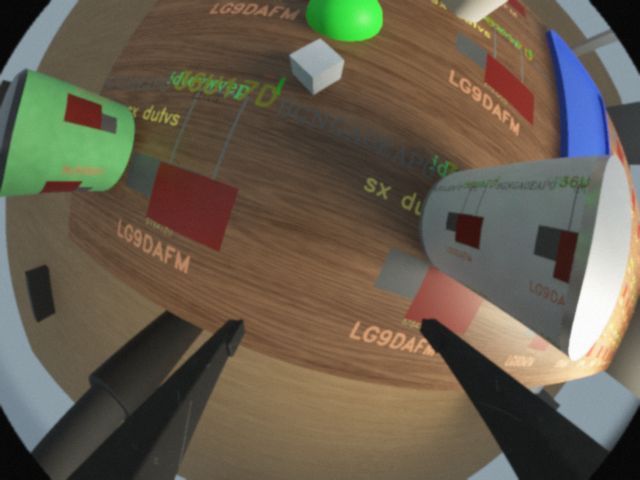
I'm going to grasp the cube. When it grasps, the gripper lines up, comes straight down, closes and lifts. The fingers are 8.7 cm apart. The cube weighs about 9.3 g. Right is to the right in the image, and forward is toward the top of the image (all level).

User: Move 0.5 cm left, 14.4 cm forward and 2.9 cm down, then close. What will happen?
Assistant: It's held firmly, and lifts cleanly.
